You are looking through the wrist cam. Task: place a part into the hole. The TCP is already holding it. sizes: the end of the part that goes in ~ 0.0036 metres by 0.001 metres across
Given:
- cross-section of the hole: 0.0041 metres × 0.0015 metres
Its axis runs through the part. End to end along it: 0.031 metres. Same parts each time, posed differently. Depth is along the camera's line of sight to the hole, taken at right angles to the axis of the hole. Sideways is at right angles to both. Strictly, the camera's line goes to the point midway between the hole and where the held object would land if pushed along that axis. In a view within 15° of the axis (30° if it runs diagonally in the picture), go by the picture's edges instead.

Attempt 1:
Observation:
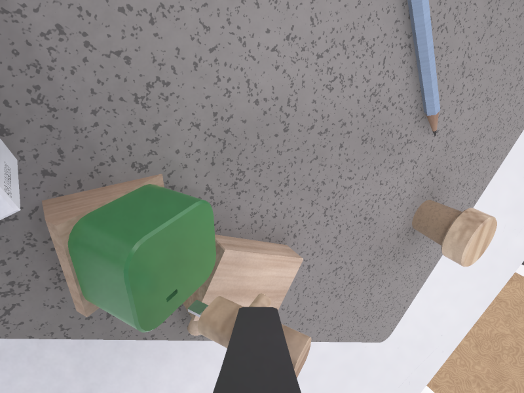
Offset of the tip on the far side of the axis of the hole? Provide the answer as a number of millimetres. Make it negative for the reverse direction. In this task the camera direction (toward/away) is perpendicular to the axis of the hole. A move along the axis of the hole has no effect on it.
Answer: 0.0
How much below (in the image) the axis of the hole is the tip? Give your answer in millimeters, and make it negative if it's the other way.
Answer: 0.0
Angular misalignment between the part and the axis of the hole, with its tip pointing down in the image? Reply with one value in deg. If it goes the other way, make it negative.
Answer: 0
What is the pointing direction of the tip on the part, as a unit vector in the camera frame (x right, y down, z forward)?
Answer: [-0.87, -0.25, 0.43]

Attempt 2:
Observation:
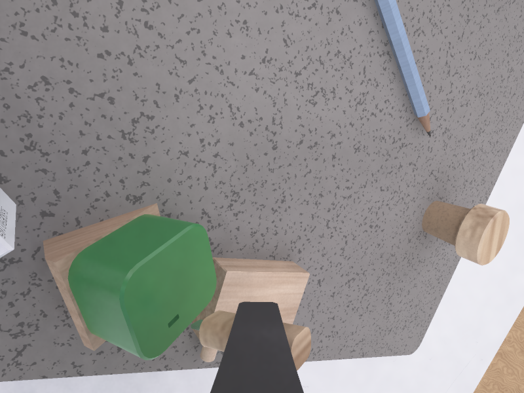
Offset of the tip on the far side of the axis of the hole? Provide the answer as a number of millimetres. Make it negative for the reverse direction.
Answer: 0.9
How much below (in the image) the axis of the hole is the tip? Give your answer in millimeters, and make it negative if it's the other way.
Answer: -1.3
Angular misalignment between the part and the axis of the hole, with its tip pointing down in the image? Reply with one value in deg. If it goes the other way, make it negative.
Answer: 6
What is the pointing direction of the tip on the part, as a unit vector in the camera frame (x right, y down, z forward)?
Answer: [-0.85, 0.03, 0.53]

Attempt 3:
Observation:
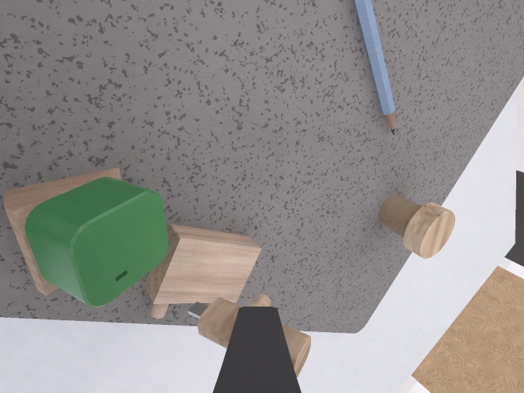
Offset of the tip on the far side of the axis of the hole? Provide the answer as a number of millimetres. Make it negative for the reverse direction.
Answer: -1.8
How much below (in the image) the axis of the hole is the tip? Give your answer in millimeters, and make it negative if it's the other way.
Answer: -0.8
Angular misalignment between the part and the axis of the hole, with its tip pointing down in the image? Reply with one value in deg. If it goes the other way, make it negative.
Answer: 1
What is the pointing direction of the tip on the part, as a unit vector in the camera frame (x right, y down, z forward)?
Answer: [-0.87, -0.22, 0.45]

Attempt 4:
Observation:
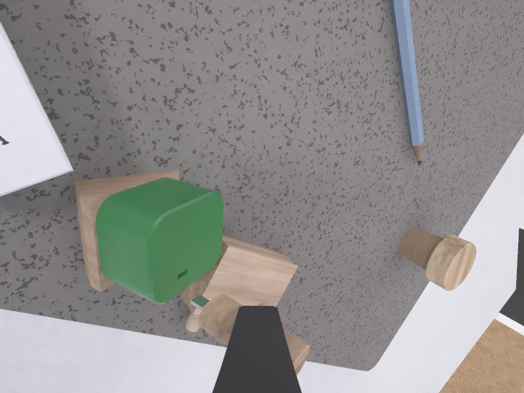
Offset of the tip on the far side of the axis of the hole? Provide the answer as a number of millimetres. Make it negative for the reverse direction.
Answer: -5.7
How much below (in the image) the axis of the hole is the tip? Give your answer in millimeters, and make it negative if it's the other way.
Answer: 4.5
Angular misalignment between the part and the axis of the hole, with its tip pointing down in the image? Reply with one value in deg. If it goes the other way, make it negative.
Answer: -6
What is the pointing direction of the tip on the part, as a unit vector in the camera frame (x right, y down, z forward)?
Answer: [-0.82, -0.32, 0.47]

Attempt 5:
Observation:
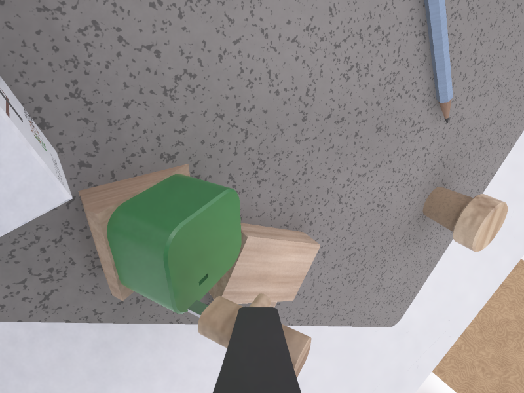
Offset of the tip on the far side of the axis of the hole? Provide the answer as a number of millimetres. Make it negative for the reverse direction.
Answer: -4.6
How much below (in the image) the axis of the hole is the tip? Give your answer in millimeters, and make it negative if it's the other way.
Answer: 7.2
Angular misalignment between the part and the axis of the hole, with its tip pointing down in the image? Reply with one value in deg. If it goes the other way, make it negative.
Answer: 0
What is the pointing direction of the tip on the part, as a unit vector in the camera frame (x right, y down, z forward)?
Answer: [-0.87, -0.24, 0.43]

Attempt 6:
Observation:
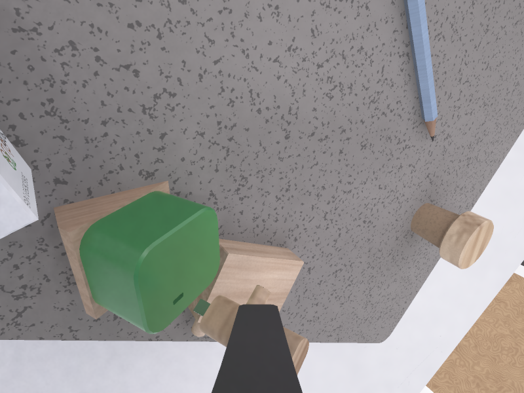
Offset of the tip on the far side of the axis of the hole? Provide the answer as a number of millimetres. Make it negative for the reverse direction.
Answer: -1.4
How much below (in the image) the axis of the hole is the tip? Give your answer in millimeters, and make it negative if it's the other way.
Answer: -0.7
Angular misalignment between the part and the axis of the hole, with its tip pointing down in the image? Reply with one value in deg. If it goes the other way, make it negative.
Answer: -3
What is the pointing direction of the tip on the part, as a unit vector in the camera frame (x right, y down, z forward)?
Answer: [-0.80, -0.21, 0.56]

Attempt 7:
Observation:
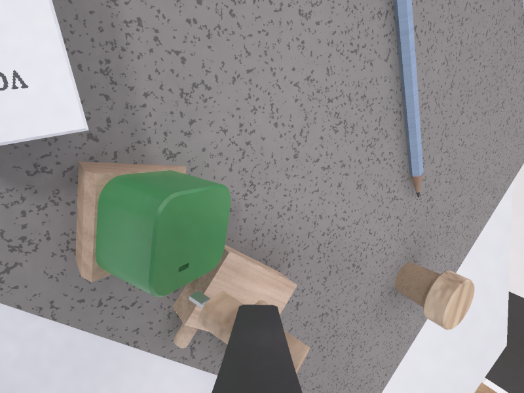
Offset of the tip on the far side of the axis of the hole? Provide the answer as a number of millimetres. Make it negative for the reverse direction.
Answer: -1.4
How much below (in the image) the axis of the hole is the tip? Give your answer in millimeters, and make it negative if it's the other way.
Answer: 5.1
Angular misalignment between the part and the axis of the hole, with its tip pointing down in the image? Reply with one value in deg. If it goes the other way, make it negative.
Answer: -8
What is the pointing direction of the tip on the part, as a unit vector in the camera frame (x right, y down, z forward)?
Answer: [-0.83, -0.41, 0.37]

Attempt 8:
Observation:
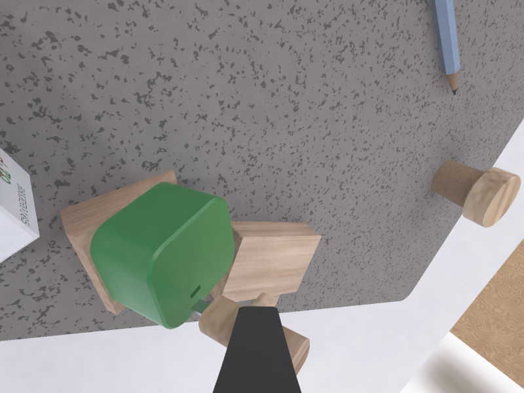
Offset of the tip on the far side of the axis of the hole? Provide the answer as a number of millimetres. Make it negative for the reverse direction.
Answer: -1.7
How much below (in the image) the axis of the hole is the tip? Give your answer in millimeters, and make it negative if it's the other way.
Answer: 2.9
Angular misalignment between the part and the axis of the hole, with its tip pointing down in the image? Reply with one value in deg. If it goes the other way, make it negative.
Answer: -2
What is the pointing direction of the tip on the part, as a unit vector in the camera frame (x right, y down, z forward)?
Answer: [-0.82, -0.23, 0.52]
